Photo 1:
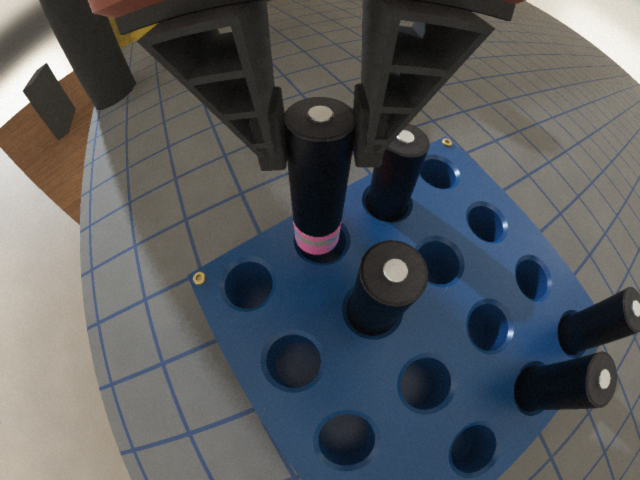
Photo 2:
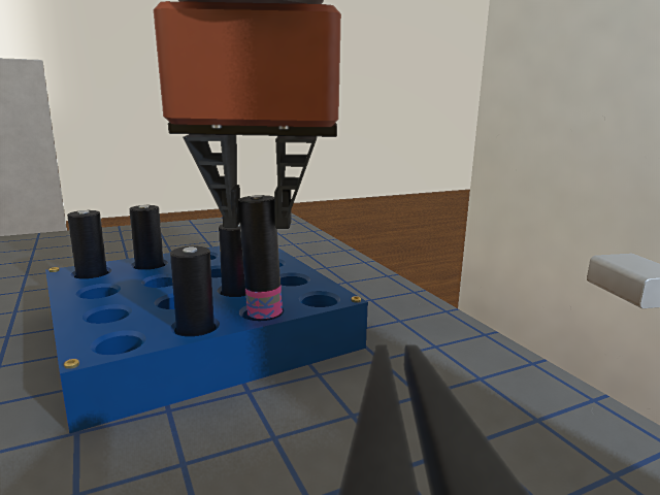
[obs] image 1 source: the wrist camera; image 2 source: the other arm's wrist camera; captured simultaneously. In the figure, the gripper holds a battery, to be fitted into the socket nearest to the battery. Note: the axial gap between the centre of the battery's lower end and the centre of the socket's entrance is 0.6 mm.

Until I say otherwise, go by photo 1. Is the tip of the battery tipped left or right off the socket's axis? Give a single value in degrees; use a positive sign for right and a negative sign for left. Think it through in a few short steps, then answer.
Tip at (316, 235)
50 mm back along its center line: (319, 163)
If it were straight, that would be at (311, 163)
The difference has a component of 7.1 px right
At about 3.0 px/mm, that's 7.1 / 3.0 = 2.4 mm
Its upper end leans asin(2.4 / 50) = 3° that way, so its tip points left
So: -3

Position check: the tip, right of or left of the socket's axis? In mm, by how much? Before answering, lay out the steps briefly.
Tip at (316, 235), socket at (322, 239)
Gap along the axis ≈ 0.6 mm
Pushed straight in, it lands at (317, 235)
Its miss has a component of 4.8 px left
Scale that way ≈ 2.09 px/mm
Offset = 4.8 / 2.09 = 2.3 mm
So: Left, 2.3 mm

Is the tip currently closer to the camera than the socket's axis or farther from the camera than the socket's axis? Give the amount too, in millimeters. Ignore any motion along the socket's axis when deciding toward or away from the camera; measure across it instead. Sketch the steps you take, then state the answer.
Photo 1: tip at (316, 235), socket at (322, 239)
Photo 2: tip at (265, 311), socket at (261, 311)
Let g be the gap along the axis, d the offset away from photo 1's camera, and s the offset to the right in photo 1
s ≈ -2.3 mm
In photo 1 it looks 2.1 mm out along the axis: 0.47 g + 0.88 d + 0.02 s = 2.1
In photo 2 it looks -0.4 mm out along the axis: 0.91 g - 0.41 d + 0.05 s = -0.4
Solving: g = 0.6 mm, d = 2.1 mm
So: Farther, 2.1 mm
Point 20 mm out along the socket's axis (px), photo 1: (321, 216)
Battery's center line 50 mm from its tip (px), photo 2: (259, 232)
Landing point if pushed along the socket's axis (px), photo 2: (265, 312)

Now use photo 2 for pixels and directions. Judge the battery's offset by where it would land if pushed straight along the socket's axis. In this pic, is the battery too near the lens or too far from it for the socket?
Too near

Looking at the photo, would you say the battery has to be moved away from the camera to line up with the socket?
Yes
